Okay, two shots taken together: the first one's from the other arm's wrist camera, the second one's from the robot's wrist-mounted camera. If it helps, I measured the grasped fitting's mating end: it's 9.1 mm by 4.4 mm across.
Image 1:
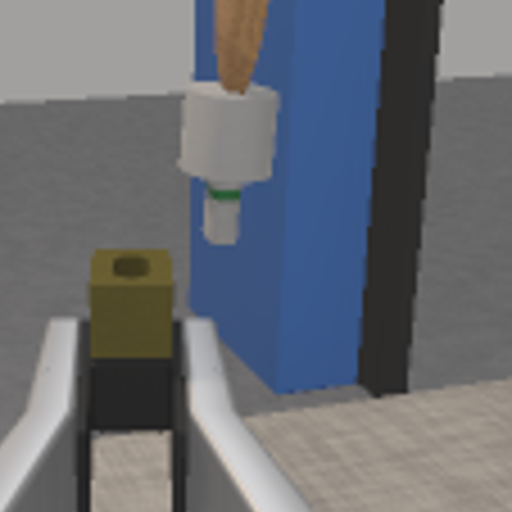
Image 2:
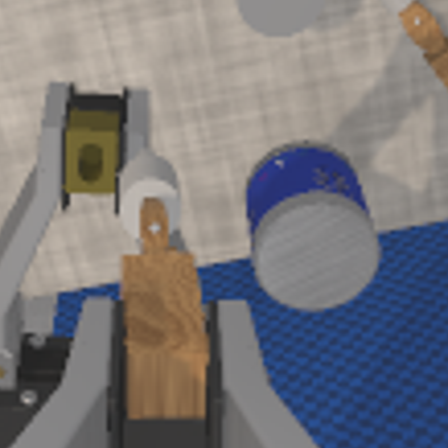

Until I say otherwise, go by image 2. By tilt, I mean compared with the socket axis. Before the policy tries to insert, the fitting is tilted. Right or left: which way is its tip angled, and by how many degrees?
Left, 4 degrees

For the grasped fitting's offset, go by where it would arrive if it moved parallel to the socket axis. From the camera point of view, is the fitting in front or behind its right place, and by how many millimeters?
In front, 2.9 mm

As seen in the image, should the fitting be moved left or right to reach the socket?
Left
